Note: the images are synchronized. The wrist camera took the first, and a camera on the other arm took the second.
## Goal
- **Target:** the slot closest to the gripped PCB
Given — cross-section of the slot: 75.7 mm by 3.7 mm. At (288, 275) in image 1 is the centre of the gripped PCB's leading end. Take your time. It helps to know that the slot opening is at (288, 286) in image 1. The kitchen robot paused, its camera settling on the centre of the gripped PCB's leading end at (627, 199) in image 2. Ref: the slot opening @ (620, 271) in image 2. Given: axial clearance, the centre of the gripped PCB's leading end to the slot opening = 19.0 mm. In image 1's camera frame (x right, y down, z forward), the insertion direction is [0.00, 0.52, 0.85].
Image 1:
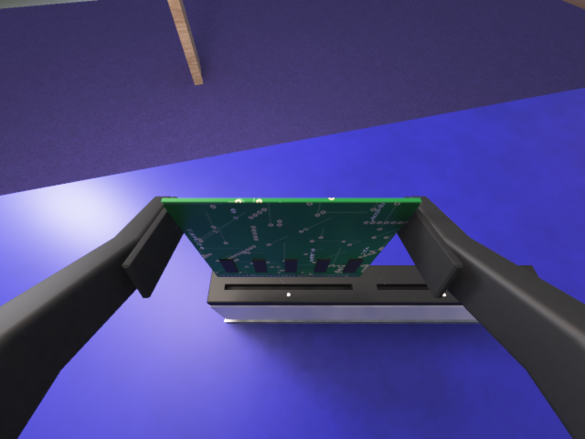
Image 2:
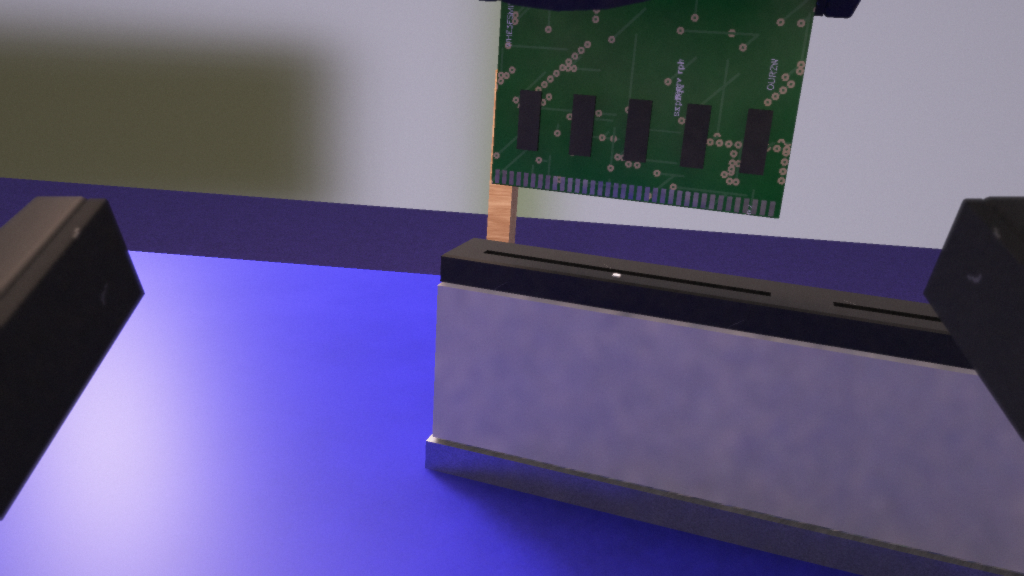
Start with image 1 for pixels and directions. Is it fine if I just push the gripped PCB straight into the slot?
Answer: Yes. It's lined up and straight, so slide it straight in.
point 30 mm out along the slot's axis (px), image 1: (289, 268)
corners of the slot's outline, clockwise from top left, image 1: (224, 283), (352, 283), (352, 289), (224, 289)
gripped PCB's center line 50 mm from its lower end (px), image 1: (290, 227)
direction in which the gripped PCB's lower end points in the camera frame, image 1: [0.00, 0.52, 0.85]
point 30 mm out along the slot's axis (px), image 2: (632, 156)
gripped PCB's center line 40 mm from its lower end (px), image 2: (645, 34)
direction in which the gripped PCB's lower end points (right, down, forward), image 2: [-0.07, 0.95, 0.29]
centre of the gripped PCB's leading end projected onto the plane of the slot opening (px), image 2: (619, 271)
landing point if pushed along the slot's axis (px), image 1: (288, 286)
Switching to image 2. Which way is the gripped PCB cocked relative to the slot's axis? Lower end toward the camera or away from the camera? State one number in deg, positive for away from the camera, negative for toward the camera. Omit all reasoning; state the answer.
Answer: 0.0
